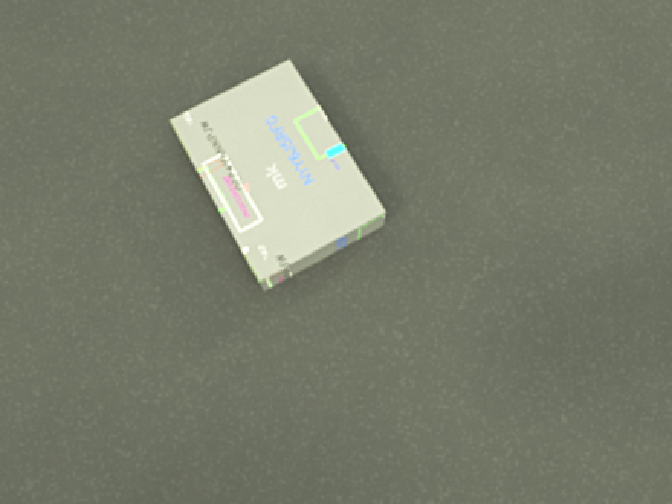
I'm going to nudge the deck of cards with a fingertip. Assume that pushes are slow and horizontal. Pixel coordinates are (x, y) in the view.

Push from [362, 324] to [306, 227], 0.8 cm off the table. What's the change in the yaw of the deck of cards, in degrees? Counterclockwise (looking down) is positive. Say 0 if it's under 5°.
0
